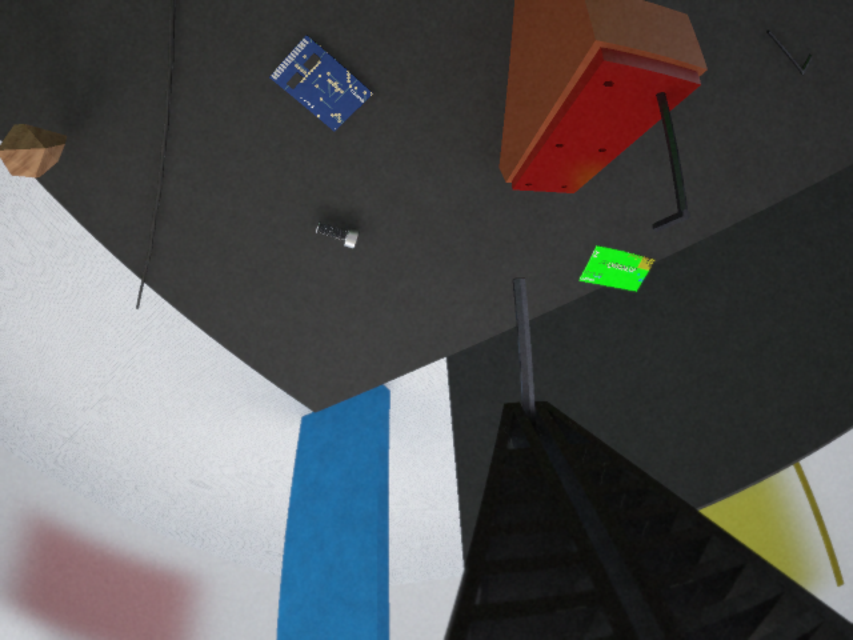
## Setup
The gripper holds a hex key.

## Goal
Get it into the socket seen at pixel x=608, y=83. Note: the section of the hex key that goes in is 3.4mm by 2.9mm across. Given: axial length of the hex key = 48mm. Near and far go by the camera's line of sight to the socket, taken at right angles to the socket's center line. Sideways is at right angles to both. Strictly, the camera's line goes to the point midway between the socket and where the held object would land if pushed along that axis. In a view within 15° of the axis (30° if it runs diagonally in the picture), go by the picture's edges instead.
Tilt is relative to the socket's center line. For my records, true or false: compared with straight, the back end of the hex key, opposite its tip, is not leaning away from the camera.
False
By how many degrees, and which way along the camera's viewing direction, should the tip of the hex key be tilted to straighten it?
3° away from the camera
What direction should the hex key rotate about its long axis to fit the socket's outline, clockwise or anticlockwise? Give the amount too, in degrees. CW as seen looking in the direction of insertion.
Hard to tell from this view: somewhere between 43 degrees clockwise and 4 degrees anticlockwise. A closer look or another angle would help.
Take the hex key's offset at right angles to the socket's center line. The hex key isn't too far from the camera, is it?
No, it isn't.
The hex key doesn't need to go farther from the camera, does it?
Yes, it does.
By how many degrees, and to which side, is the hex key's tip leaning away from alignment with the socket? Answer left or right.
3 degrees, left
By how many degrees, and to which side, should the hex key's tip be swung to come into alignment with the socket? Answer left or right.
3 degrees, right
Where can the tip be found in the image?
[518, 278]
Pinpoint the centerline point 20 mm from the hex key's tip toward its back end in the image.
[525, 356]
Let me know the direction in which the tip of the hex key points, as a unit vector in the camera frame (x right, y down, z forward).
[-0.09, -1.00, -0.02]
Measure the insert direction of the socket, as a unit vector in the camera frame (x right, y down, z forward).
[-0.02, -1.00, 0.01]
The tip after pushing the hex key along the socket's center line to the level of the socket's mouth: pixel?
[503, 69]
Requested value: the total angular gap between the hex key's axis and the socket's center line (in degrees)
4
